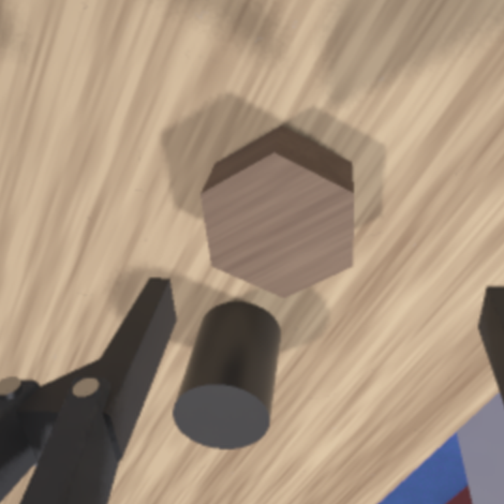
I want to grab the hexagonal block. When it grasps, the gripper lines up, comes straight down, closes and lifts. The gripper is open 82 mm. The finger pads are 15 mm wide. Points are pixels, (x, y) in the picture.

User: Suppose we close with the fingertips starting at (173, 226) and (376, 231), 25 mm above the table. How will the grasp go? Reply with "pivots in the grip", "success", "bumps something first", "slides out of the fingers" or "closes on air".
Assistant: success
